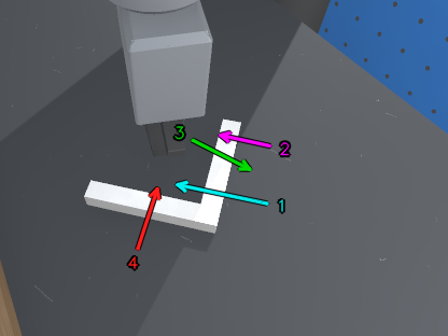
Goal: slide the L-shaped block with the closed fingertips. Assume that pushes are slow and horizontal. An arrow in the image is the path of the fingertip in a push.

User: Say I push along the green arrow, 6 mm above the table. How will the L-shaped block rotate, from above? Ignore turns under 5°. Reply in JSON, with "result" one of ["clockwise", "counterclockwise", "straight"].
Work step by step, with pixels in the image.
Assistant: The push goes from [192, 140] to [249, 169].
In the image, it goes mostly right.
The center of mass is at [184, 187].
The push's line passes above the center of mass.
Pushing right, above the center of mass, turns it clockwise.
Answer: {"result": "clockwise"}
